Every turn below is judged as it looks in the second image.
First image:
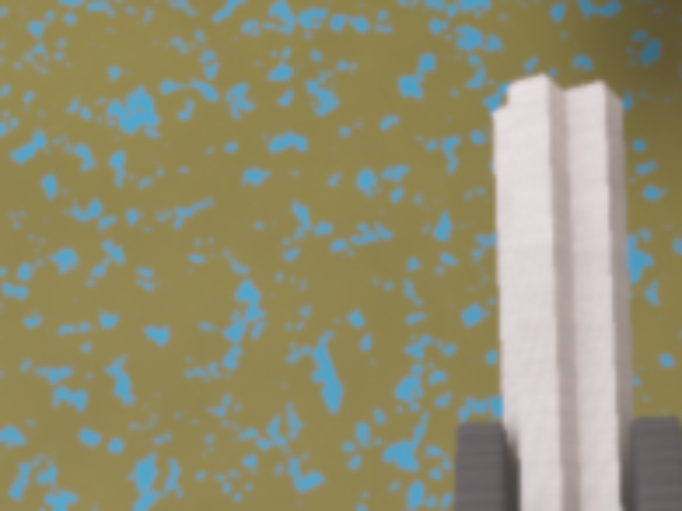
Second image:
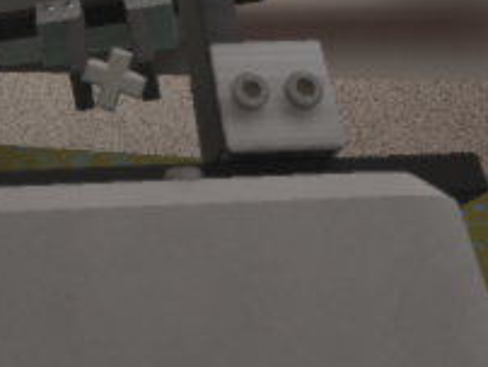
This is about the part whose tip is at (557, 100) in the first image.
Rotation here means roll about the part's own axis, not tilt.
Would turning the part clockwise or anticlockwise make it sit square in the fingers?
anticlockwise
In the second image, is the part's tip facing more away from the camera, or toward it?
toward
